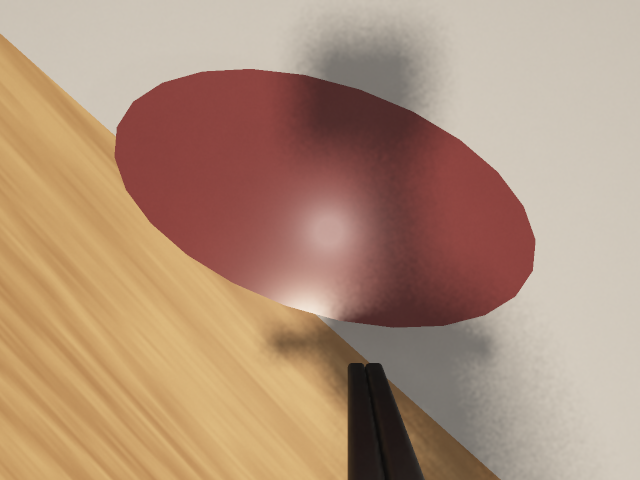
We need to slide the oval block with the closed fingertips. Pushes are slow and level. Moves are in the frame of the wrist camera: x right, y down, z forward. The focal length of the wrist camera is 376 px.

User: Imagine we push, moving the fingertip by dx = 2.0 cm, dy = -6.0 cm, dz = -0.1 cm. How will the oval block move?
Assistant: It slides, and turns counterclockwise by about 25° (seen from above).
